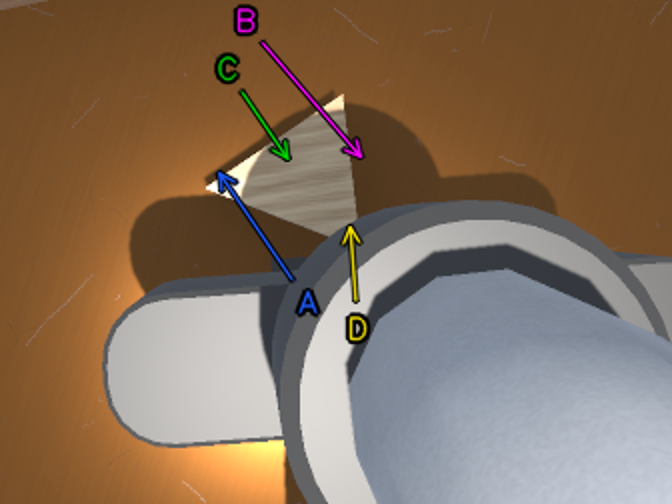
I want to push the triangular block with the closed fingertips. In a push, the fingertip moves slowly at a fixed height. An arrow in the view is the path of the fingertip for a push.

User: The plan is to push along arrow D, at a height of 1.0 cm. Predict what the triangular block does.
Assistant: It slides, and turns counterclockwise by about 15° (seen from above).
